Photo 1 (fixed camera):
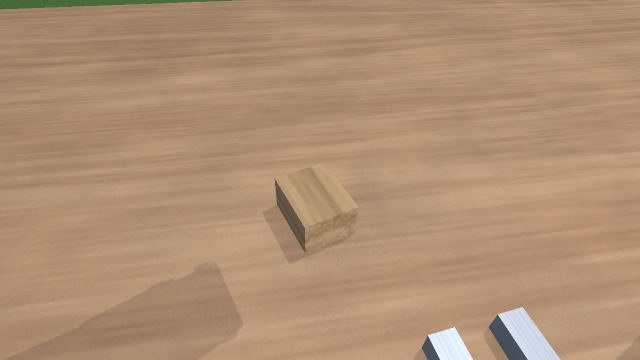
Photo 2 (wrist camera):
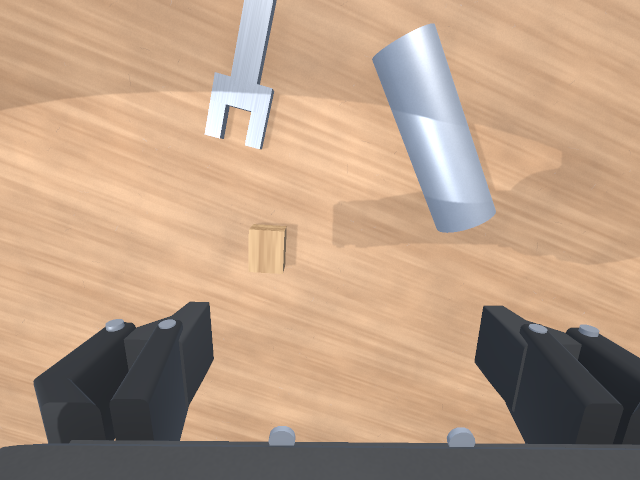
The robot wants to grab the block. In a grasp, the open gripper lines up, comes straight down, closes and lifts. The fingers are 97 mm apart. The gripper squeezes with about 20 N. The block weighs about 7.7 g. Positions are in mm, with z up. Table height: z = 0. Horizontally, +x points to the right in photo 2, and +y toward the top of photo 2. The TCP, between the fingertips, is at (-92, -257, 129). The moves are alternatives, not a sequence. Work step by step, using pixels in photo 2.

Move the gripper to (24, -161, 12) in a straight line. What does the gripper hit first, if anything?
Path of the gripper's tip: (345, 333) to (516, 99)
Height above the table: 129 mm to 12 mm
After 154 mm, a finger hits the steel rod at (415, 104).
Answer: The steel rod

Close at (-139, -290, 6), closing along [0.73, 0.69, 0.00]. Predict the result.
Open fingertips: (225, 324) and (315, 241)
Their height above the table: 6 mm
Way in: clear.
The fingers overlap it by 11 mm from their tips.
They meet a corner or a slope.
That's too steep for friction to hold.
Answer: It slips out as the fingers close.

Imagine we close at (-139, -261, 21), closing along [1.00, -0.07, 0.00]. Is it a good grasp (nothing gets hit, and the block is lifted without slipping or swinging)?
Open fingertips: (191, 250) and (333, 259)
Their height above the table: 21 mm
Way in: clear.
Between the pads: nothing. They close 4 mm short of it.
Answer: No
